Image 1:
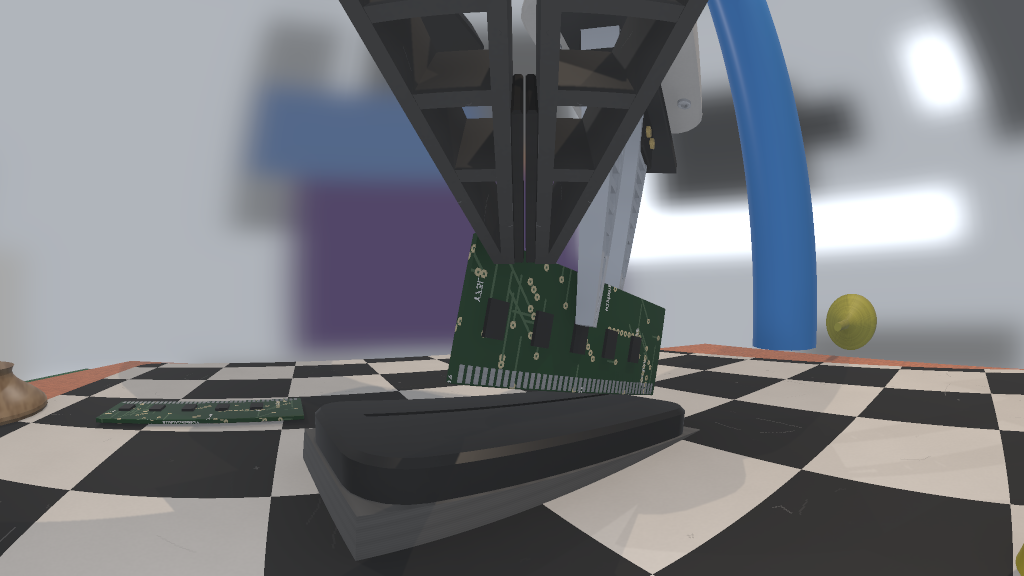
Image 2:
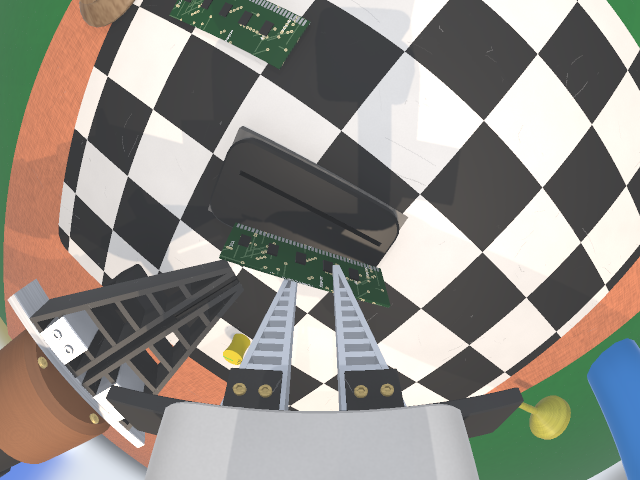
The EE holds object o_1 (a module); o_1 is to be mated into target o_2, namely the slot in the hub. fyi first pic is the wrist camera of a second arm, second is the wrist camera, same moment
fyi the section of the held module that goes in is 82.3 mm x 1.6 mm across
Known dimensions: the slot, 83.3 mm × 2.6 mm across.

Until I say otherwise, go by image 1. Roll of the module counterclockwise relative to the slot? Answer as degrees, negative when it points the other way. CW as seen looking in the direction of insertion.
+6

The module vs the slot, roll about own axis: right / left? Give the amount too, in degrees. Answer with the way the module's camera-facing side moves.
right, 6°

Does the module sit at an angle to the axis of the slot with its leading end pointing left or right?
left

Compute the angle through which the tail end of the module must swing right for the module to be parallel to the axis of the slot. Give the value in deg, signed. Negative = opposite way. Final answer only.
-7

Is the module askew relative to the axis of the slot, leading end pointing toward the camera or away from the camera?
toward

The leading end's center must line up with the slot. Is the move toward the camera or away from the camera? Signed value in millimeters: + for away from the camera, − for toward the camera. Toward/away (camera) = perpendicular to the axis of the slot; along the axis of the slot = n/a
+7.0

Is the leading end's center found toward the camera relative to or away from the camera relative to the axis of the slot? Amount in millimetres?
toward, 7.0 mm

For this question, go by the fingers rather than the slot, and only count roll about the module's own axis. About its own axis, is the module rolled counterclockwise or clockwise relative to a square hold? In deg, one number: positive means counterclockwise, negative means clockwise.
-21

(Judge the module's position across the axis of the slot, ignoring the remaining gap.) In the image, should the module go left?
Yes

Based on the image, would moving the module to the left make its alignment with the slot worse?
No
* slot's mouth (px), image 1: [510, 405]
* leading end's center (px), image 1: [578, 392]
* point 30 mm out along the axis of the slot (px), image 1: [515, 298]
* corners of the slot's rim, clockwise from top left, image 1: [367, 413], [602, 393], [608, 394], [370, 416]
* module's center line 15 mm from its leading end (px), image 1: [588, 336]
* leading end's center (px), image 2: [310, 247]
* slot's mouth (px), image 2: [311, 208]
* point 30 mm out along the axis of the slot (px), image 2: [302, 233]
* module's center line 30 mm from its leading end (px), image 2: [309, 284]
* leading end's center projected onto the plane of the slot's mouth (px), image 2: [311, 242]
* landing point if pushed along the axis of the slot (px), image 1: [577, 413]

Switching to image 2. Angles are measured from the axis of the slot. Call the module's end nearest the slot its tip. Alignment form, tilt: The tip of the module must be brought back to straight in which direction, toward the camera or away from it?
The tip must be brought back 3° away from the camera.

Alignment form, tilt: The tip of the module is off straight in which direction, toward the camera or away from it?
The tip is off straight by 3° toward the camera.

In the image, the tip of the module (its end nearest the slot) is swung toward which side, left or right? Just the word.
left

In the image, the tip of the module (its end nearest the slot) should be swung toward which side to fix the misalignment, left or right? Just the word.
right
